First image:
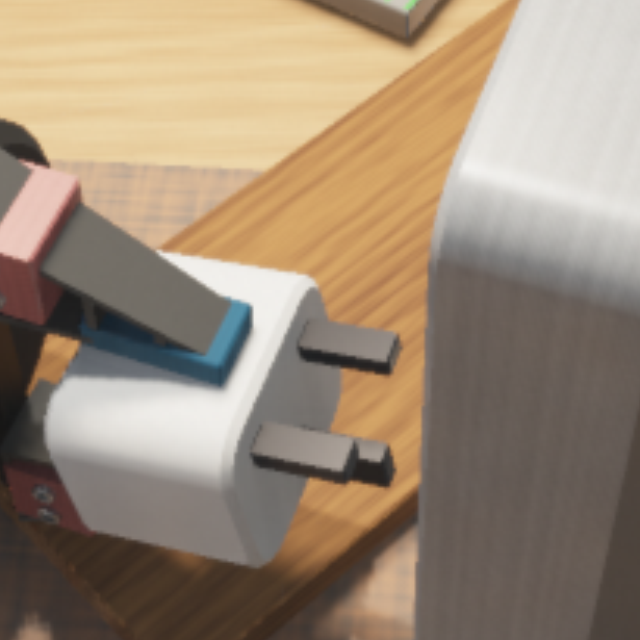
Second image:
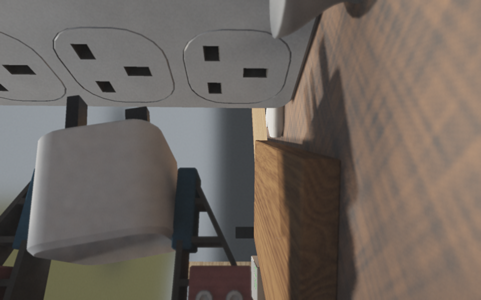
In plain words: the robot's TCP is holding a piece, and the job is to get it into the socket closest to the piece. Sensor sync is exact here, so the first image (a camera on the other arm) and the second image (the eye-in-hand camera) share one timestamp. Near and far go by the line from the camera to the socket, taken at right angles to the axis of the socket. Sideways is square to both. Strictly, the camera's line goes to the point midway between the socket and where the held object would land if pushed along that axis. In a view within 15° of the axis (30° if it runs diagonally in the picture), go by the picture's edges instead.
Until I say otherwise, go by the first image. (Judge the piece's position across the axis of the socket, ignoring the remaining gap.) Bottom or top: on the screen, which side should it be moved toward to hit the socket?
top

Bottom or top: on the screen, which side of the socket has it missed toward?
bottom

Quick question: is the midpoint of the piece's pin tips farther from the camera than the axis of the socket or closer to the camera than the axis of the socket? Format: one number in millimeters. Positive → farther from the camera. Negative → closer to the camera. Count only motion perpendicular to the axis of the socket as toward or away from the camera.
1.9

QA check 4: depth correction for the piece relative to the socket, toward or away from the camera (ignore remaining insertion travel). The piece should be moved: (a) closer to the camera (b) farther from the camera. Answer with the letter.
a

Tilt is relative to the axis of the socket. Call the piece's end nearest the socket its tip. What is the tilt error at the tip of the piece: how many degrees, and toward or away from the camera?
8.2° toward the camera

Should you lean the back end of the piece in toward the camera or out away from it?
toward

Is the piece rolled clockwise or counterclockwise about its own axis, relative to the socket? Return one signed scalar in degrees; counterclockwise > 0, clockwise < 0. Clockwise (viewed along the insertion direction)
1.2

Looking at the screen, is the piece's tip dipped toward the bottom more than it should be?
No

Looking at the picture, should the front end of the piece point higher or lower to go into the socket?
lower

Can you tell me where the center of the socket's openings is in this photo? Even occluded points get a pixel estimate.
[494, 468]

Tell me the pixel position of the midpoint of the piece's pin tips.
[383, 441]

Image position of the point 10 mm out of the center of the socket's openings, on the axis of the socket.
[436, 450]

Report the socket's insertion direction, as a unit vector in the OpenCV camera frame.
[0.94, 0.26, -0.23]

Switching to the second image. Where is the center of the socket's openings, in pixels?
[119, 71]

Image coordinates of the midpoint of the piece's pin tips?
[117, 112]

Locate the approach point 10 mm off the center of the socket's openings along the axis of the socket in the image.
[115, 92]

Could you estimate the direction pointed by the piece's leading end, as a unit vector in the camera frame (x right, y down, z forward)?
[-0.17, -0.90, 0.41]

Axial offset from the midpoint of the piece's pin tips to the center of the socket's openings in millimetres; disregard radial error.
19.2 mm

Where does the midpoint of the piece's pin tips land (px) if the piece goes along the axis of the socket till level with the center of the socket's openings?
[124, 71]

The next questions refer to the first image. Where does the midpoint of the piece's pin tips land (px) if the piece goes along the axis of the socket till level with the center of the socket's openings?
[494, 475]

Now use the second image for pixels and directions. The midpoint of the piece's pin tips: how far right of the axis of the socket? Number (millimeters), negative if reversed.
1.9
